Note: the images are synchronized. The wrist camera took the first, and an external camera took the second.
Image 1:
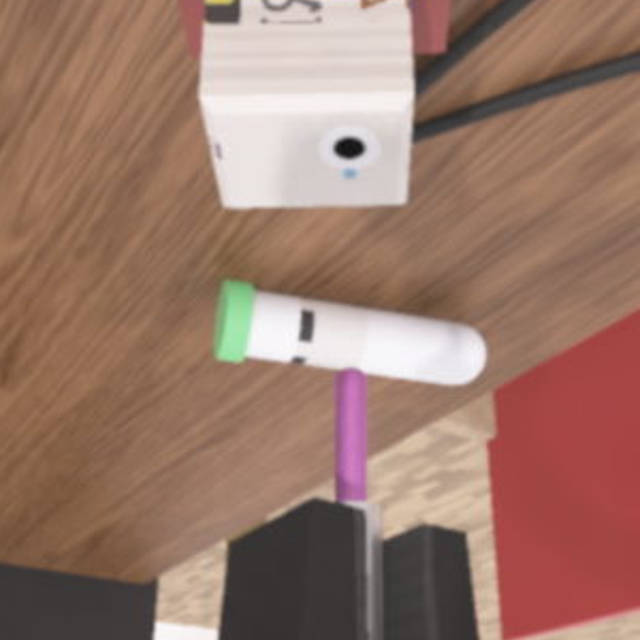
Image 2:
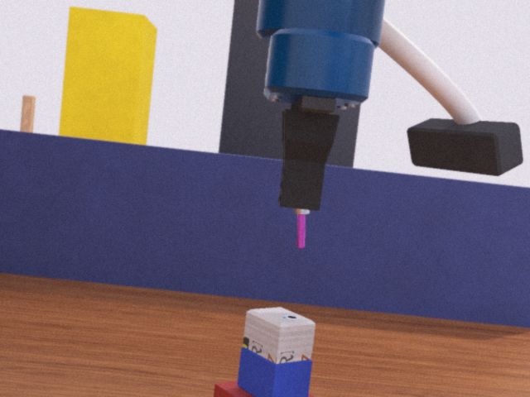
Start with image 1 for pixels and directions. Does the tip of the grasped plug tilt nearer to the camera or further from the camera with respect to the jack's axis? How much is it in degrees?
Nearer, 7°
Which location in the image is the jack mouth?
[349, 148]
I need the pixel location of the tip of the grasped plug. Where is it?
[350, 371]
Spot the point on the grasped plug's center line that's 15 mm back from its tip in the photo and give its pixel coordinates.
[350, 484]
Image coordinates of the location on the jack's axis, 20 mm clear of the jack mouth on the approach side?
[351, 264]
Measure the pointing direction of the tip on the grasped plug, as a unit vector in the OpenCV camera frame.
[0.00, -0.96, 0.27]
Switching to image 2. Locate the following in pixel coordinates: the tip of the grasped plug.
[300, 247]
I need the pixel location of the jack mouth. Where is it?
[292, 317]
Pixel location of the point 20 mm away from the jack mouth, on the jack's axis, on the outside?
[296, 279]
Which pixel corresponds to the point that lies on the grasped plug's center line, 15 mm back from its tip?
[301, 218]
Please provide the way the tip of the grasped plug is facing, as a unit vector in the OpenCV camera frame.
[-0.01, 0.99, 0.15]
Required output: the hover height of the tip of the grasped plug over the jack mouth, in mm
36.6 mm
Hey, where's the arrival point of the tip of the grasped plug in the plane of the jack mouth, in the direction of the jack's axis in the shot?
[292, 317]
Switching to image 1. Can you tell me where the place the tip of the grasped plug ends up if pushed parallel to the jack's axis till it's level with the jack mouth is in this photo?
[348, 145]
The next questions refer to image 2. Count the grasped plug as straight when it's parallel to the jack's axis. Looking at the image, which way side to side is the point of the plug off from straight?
Right
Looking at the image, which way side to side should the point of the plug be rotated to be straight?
Left
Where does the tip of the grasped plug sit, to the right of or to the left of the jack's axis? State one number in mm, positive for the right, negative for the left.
0.3
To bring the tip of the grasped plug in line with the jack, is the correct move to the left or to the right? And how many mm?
Left, 0.3 mm
